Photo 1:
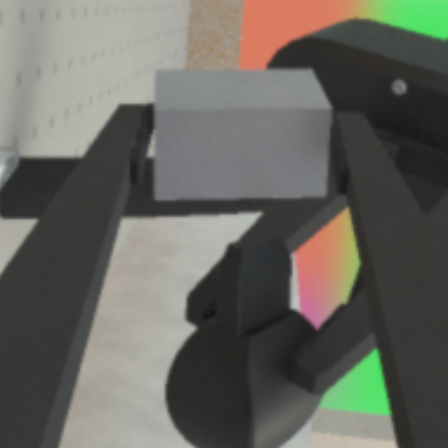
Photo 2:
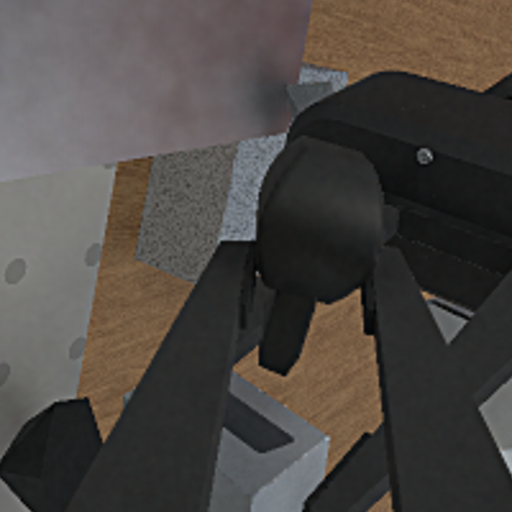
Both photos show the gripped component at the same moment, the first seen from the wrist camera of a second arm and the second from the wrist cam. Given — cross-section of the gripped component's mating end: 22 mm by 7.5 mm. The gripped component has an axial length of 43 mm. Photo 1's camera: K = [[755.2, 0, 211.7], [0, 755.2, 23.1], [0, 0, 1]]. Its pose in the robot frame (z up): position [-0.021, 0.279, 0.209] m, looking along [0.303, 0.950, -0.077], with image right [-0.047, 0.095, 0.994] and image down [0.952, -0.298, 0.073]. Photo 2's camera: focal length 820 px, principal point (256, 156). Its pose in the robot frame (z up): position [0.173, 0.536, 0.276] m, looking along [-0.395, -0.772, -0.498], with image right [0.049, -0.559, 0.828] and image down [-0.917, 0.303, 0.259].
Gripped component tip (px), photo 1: (253, 240)
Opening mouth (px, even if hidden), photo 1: (249, 176)
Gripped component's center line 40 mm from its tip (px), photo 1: (249, 428)
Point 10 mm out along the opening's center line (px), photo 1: (248, 216)
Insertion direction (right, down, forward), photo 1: [0.02, -0.95, -0.30]
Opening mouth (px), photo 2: (239, 418)
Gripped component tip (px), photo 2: (272, 356)
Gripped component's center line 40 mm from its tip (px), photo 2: (331, 164)
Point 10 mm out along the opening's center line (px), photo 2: (243, 378)
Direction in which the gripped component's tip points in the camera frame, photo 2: [-0.28, 0.95, 0.14]
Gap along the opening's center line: 11.4 mm
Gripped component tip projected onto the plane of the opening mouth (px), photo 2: (267, 402)
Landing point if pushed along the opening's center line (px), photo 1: (255, 194)
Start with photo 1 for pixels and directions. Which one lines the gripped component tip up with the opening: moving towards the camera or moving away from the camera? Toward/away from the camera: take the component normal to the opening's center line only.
Away
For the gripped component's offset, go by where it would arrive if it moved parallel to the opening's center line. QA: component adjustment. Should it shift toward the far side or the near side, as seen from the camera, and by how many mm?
Far side, 7.5 mm
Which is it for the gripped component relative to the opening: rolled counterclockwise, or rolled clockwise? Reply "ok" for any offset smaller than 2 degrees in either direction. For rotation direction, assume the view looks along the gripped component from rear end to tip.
Clockwise
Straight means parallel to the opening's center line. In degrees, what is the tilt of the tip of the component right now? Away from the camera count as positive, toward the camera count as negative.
+20°
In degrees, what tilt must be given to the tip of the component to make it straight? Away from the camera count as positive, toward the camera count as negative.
-20°
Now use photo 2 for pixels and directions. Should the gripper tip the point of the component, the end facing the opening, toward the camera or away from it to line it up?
Away from it
